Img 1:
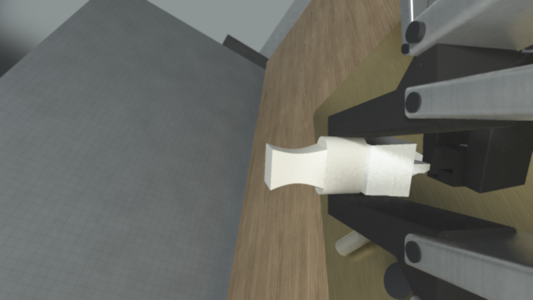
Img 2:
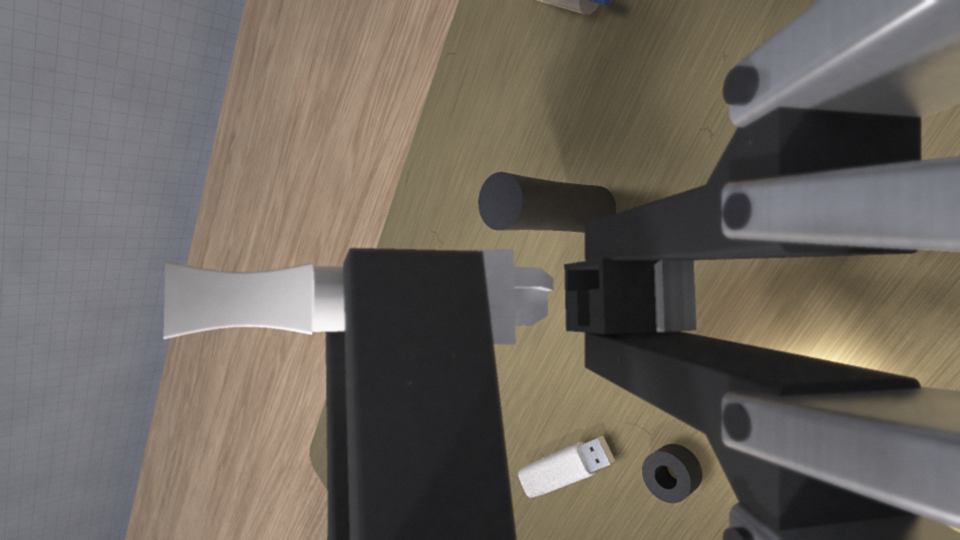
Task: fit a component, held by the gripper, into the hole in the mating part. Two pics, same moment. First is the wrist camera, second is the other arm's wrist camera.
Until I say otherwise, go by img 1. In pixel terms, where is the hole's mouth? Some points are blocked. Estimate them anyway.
(441, 164)

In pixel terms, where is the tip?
(423, 164)

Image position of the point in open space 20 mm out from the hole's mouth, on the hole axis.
(398, 164)

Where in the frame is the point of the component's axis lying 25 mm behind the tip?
(367, 165)

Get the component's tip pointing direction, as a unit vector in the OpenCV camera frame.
[0.98, 0.00, 0.20]

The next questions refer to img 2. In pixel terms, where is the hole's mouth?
(583, 296)

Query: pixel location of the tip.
(544, 297)

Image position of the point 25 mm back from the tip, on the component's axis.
(421, 298)

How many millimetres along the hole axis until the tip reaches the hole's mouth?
8.7 mm

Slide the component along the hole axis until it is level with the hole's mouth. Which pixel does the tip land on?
(582, 296)

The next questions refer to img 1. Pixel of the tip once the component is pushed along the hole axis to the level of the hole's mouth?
(441, 164)

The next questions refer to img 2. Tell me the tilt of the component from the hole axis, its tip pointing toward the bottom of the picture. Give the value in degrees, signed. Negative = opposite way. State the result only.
0
